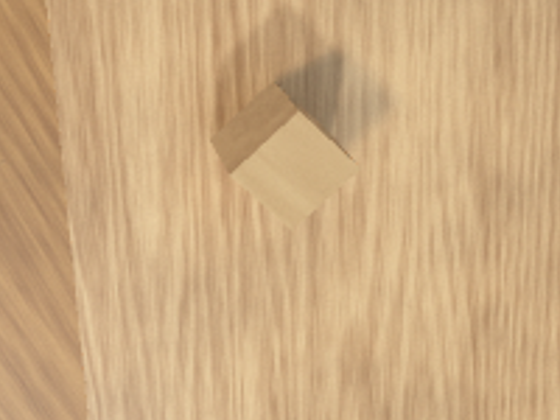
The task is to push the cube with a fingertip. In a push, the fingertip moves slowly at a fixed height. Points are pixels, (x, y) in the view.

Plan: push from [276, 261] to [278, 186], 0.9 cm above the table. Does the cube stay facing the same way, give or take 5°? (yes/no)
yes
